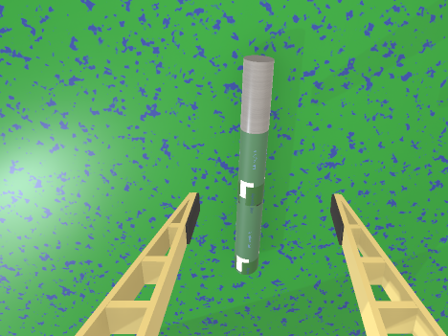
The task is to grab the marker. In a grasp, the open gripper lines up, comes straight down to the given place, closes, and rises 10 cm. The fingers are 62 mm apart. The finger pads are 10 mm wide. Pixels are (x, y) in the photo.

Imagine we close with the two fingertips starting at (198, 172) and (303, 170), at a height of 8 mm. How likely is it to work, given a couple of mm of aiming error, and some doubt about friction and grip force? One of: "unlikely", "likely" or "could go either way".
could go either way
